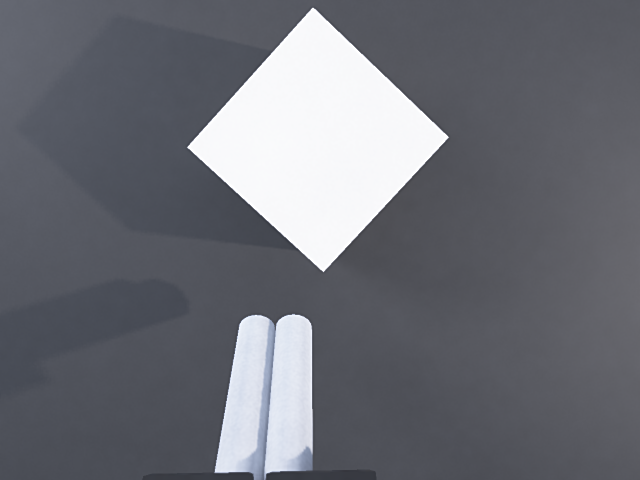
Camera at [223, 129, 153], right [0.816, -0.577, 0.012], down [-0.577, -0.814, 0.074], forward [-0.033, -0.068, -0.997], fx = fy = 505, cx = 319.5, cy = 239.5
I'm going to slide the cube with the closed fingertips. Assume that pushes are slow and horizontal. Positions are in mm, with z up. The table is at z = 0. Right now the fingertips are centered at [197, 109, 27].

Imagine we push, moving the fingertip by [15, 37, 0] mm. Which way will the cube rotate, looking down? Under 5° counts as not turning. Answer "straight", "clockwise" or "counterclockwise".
clockwise

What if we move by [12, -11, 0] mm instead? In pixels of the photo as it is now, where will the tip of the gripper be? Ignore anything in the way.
[340, 334]

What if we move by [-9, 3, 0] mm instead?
[239, 337]
